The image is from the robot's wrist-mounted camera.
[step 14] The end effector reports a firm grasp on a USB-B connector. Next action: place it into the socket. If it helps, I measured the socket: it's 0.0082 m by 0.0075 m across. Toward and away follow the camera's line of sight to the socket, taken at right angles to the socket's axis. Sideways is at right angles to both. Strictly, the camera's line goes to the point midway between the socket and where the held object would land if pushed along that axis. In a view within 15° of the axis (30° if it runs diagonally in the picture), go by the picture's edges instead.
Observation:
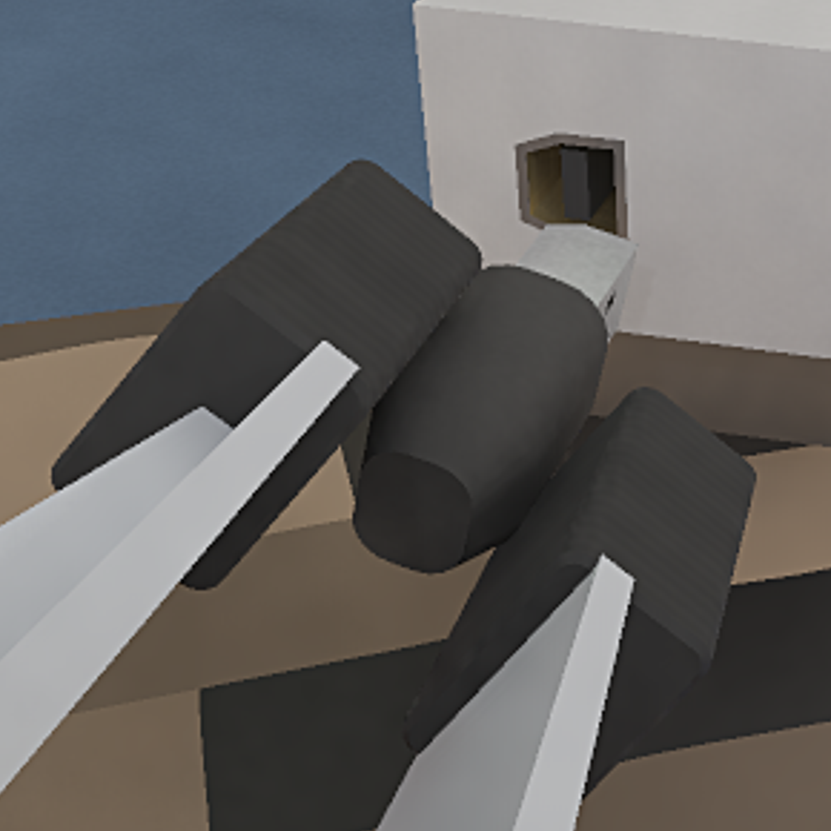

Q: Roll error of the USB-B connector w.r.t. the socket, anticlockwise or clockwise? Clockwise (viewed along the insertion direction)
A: clockwise
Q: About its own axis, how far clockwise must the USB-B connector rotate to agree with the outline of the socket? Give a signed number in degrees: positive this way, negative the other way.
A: -14
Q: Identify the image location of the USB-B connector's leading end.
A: (585, 269)
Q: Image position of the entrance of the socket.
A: (572, 189)
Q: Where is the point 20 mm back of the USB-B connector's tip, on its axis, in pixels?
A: (487, 406)
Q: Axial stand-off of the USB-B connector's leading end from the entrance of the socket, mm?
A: 10.3 mm
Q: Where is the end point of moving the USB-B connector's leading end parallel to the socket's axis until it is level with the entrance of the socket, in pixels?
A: (626, 210)
